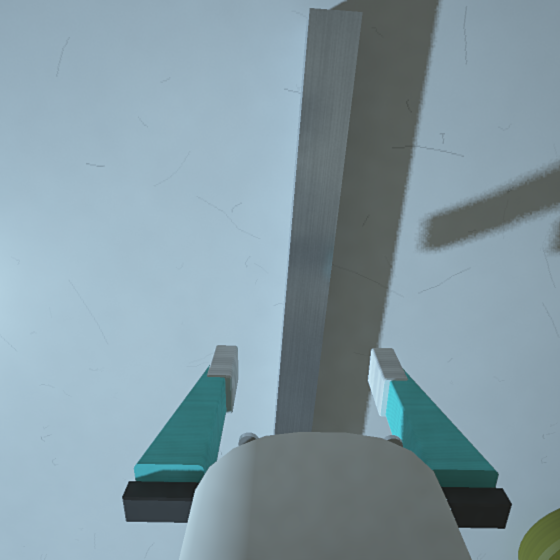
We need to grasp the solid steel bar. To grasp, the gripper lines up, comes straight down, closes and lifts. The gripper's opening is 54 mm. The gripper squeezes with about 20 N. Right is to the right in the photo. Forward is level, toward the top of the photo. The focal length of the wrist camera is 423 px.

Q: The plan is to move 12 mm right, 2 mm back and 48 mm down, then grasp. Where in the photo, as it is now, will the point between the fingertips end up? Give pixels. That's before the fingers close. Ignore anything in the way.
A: [322, 316]

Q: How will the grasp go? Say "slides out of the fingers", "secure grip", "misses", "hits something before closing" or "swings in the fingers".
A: secure grip

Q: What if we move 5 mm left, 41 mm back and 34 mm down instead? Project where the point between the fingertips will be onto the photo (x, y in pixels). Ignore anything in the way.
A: [290, 395]

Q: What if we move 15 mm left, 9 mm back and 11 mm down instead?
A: [269, 367]

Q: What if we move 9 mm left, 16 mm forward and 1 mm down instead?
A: [282, 329]

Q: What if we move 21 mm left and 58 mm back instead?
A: [255, 472]

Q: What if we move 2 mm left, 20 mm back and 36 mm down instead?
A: [295, 360]

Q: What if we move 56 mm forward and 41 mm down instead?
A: [302, 209]

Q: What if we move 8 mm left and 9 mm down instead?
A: [284, 352]
